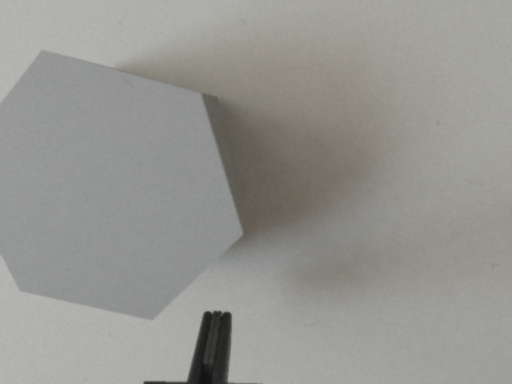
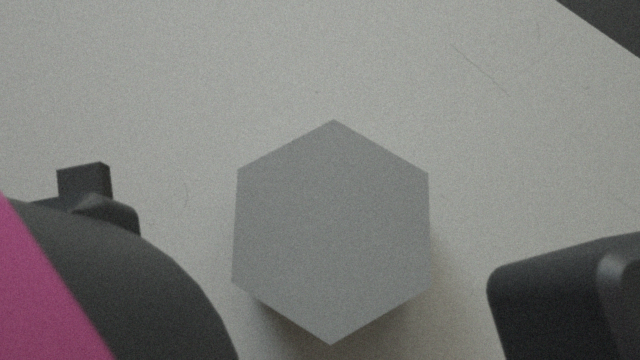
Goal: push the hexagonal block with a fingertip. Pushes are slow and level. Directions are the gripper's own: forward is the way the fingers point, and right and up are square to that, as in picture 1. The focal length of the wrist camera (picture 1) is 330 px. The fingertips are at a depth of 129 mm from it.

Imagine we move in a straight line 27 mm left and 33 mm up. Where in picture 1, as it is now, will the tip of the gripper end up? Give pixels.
[143, 249]

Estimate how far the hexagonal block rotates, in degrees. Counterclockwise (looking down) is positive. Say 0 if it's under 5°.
-11

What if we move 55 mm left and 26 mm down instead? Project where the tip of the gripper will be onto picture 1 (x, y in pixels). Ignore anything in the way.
[84, 378]

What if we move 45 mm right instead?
[332, 330]
